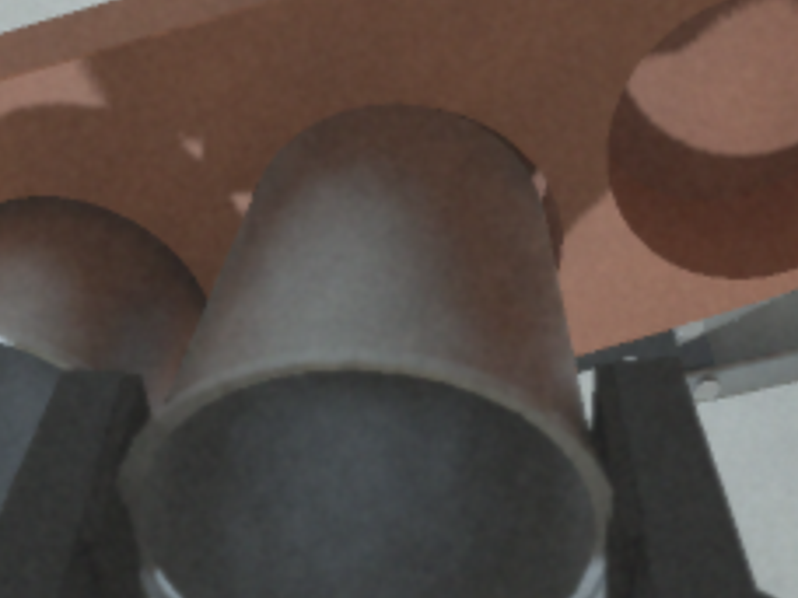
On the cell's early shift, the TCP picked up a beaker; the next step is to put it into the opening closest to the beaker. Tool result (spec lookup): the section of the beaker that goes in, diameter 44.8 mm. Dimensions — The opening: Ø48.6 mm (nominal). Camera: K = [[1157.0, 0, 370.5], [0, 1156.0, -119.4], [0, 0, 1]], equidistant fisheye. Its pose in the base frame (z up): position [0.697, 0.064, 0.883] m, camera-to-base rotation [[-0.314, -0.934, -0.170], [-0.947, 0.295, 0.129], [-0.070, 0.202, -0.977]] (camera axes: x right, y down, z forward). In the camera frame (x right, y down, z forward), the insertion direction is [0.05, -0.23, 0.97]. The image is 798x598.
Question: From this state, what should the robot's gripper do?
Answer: Shift the beaker 2.3 mm to the far side. Then push it straight in.

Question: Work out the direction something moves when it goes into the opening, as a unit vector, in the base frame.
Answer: [0.03, 0.01, -1.00]

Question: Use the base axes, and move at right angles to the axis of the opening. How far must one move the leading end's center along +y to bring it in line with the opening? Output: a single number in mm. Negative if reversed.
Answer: -0.1

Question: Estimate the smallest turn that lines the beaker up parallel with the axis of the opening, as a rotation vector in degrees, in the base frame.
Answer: [1, 0, 0]

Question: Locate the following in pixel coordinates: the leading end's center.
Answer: (396,237)

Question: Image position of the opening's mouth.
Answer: (402,249)

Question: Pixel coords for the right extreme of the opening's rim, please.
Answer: (561,255)

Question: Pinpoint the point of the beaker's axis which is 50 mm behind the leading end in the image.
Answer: (374,457)

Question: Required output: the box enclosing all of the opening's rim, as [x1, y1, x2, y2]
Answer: [244, 106, 561, 373]

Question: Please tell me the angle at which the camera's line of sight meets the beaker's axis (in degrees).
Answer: 31°

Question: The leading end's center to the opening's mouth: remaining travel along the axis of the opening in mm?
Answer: 0.5 mm

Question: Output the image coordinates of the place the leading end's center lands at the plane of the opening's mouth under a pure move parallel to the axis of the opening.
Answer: (397,235)

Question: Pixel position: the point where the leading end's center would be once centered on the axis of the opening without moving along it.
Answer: (402,250)
